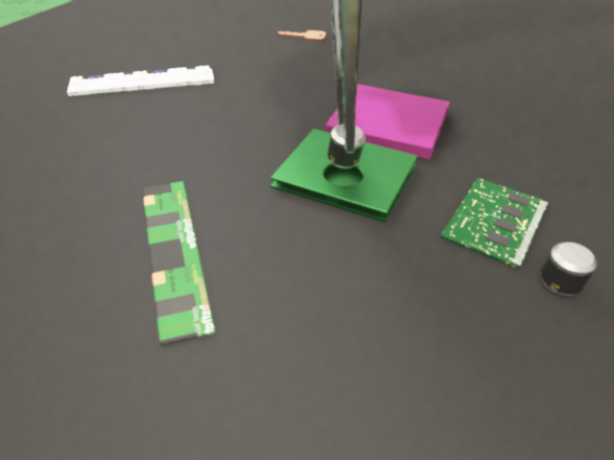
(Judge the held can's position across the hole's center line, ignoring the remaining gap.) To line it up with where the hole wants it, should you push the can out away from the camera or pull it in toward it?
Pull in
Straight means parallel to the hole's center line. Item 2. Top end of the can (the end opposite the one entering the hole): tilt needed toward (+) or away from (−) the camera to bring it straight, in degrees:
-4°
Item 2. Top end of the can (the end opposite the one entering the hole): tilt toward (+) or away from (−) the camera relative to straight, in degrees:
4°
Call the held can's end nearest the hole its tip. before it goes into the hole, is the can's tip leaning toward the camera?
no
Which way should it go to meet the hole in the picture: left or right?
Right
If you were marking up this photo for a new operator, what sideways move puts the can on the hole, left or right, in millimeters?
Right, 1.1 mm
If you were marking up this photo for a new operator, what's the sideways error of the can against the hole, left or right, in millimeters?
Left, 1.1 mm
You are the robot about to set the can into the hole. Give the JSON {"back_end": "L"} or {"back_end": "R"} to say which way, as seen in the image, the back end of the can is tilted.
{"back_end": "R"}
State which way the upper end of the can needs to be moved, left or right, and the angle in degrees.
Left, 7 degrees
